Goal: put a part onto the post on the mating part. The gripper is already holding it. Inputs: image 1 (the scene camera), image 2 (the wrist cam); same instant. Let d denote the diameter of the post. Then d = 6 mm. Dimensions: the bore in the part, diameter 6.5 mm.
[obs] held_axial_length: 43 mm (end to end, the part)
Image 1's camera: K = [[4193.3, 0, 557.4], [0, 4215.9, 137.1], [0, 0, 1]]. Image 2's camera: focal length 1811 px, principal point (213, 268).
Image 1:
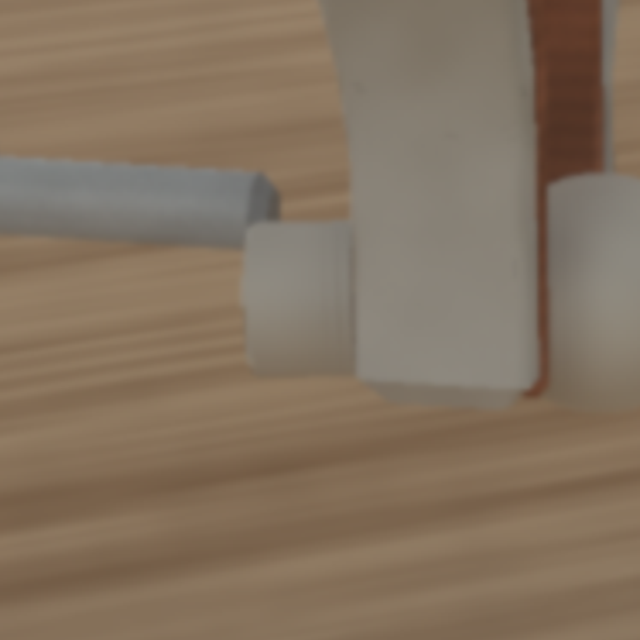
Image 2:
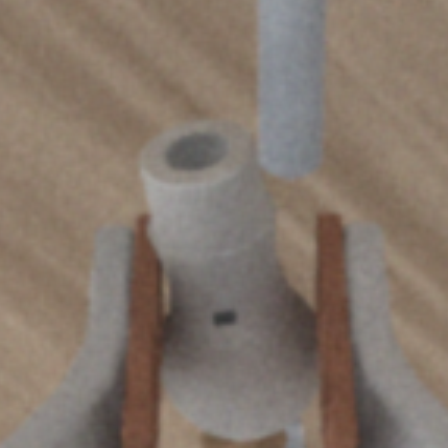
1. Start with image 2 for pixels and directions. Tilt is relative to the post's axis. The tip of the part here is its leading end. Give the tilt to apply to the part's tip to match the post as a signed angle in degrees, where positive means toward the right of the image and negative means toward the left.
+9°
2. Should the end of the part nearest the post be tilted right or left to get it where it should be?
right
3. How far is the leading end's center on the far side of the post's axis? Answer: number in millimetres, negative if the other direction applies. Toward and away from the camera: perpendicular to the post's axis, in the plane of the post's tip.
4.2
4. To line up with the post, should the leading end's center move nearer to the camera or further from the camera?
nearer
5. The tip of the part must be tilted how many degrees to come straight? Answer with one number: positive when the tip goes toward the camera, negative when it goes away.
+2°
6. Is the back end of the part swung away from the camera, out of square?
No
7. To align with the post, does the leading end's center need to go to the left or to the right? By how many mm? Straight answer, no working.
8.9 mm right
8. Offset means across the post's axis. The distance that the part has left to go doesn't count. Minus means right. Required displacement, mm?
-8.9 mm
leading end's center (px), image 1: (253, 300)
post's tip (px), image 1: (274, 212)
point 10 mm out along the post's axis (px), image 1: (401, 220)
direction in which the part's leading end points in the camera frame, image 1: [-1.00, 0.02, 0.08]
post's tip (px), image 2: (290, 168)
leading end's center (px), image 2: (197, 151)
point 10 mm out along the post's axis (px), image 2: (289, 250)
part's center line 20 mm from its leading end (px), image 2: (232, 311)
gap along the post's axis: 1.0 mm
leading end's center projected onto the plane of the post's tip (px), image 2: (196, 142)
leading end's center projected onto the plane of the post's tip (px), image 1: (240, 299)
